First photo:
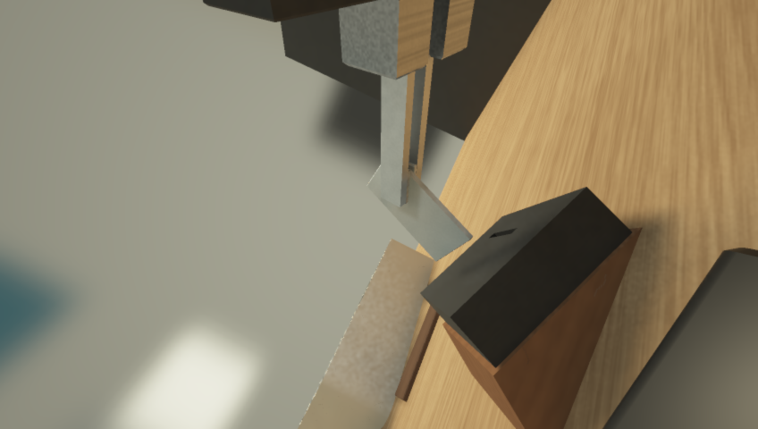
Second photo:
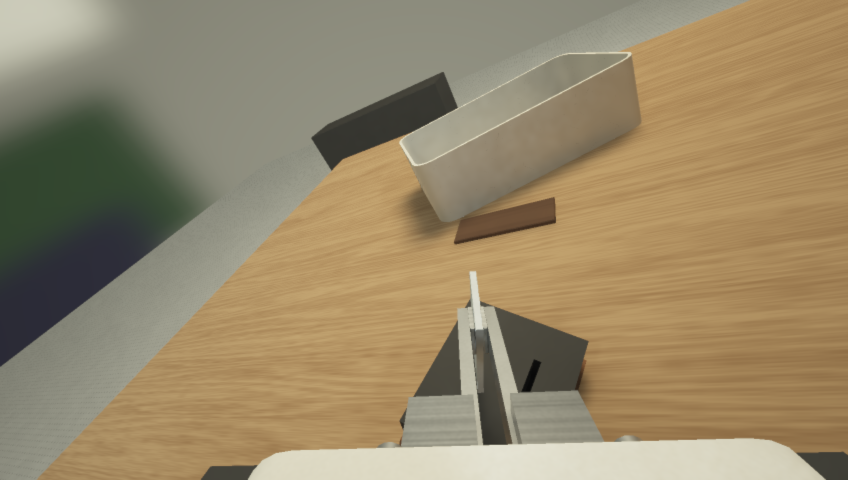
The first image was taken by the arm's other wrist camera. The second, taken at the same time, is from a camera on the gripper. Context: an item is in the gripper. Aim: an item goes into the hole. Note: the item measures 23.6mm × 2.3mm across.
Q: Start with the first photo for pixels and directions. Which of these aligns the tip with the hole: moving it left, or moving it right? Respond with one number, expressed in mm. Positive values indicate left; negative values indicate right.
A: -18.0
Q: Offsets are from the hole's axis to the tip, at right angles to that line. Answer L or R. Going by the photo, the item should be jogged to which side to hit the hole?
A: R
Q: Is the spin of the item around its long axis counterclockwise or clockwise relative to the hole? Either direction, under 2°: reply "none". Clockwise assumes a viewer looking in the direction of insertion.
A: Counterclockwise
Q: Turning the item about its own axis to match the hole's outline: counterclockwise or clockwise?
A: Clockwise
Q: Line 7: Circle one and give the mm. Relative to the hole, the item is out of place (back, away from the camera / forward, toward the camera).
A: Forward, toward the camera, 9.5 mm
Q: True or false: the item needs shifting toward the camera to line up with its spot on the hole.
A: False
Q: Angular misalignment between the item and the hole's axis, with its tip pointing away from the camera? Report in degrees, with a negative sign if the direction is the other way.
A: 0
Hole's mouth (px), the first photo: (501, 233)
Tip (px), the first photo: (453, 250)
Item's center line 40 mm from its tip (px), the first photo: (383, 174)
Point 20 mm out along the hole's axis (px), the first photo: (467, 196)
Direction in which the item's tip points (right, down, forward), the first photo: [0.67, 0.74, -0.10]
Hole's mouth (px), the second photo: (528, 385)
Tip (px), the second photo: (477, 364)
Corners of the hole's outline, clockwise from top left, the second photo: (533, 358), (541, 362), (521, 415), (513, 411)
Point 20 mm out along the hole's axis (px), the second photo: (532, 360)
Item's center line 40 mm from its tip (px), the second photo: (475, 303)
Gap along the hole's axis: 8.7 mm
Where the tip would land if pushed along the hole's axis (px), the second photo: (478, 374)
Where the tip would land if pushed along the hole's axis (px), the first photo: (469, 267)
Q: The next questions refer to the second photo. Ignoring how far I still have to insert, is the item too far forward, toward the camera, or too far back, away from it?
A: It's too far back.
